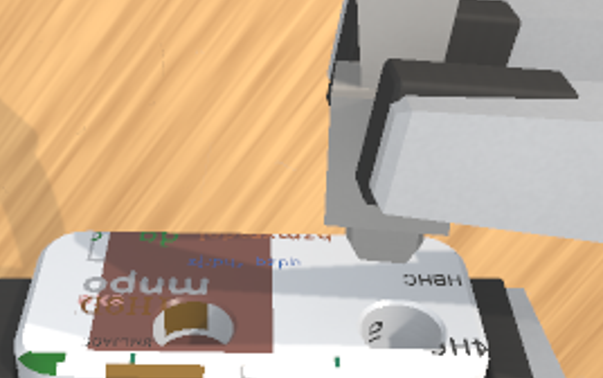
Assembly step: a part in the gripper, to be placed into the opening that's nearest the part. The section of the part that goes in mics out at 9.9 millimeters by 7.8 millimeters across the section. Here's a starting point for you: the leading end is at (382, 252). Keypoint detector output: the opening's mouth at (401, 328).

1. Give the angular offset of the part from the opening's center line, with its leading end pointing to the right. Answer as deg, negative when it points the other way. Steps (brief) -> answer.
Leading end at (382, 252)
30 mm back along its center line: (403, 40)
If it were straight, that would be at (407, 42)
The difference has a component of 4.7 px to the left
At about 9.02 px/mm, that's 4.7 / 9.02 = 0.5 mm
Its back end leans asin(0.5 / 30) = 1° that way, so its leading end points to the right
Final answer: 1
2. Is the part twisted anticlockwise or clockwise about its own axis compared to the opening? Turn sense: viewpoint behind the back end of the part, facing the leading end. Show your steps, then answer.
Across its leading end, its midline runs from (356, 250) to (409, 254)
Matched to the opening, that would run from (356, 252) to (409, 252)
So it's rolled about 8° clockwise
Final answer: Clockwise
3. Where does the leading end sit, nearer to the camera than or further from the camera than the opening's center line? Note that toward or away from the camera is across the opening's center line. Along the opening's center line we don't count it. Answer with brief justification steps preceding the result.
Leading end at (382, 252), opening at (401, 328)
Gap along the axis ≈ 11.5 mm
Pushed straight in, it lands at (375, 318)
Its miss has a component of 5.8 px further from the camera
Scale that way ≈ 4.96 px/mm
Offset = 5.8 / 4.96 = 1.2 mm
Final answer: Further
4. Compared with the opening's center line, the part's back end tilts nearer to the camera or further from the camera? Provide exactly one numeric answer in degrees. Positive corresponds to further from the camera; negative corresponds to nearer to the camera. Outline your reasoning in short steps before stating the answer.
If it were straight, the part would be seen about 52° from end-on
It's seen about 53° from end-on
Its back end leans 53 - 52 = 1° further from the camera, so its leading end points nearer to the camera
Final answer: 1
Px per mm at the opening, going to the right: 7.6
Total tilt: 1 degree
